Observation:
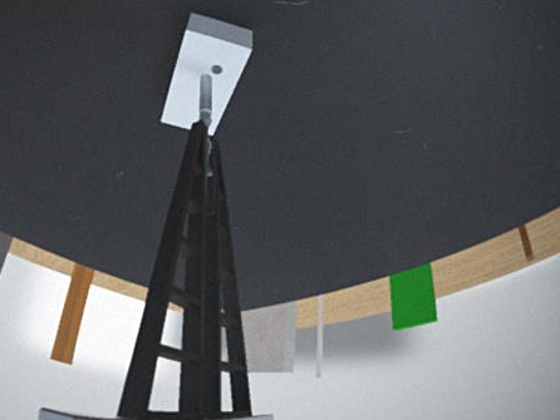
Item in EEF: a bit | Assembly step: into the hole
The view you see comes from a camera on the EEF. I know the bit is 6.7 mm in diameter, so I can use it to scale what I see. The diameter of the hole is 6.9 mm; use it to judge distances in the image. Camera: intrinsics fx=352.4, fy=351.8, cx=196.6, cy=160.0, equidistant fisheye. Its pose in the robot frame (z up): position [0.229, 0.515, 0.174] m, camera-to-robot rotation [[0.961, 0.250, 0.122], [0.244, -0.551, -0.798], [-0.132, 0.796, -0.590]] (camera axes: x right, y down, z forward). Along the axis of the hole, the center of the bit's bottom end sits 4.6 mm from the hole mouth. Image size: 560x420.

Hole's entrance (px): (216, 69)
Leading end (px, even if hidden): (205, 78)
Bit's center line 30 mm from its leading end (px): (205, 113)
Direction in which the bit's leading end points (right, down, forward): [0.03, -0.76, 0.65]
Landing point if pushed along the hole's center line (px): (206, 72)
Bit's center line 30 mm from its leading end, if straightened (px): (199, 116)
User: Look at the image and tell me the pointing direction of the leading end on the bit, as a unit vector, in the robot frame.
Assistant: [-0.09, -0.09, -0.99]
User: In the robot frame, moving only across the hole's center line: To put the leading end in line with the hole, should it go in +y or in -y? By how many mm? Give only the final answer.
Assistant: +y, 4.2 mm
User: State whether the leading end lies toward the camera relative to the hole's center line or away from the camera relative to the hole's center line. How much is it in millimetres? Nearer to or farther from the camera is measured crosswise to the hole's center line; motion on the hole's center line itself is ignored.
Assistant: Away, 3.4 mm
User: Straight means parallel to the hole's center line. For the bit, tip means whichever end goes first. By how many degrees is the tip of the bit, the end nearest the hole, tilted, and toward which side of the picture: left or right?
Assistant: 6° to the left
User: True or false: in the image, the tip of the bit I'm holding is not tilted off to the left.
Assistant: False
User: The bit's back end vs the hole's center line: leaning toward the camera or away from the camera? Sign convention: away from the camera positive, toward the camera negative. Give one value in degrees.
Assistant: -4
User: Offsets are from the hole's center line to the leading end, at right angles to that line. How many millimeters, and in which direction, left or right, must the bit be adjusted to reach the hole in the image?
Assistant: 5.1 mm, right
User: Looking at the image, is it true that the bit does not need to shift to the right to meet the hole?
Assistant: No
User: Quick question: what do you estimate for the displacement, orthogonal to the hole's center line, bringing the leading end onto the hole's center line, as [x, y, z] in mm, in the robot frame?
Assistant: [4.6, 4.2, 0.0]
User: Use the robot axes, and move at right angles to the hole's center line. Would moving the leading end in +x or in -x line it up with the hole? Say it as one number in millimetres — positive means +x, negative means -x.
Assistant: 4.6
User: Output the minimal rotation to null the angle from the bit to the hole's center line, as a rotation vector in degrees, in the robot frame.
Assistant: [5, -5, 0]
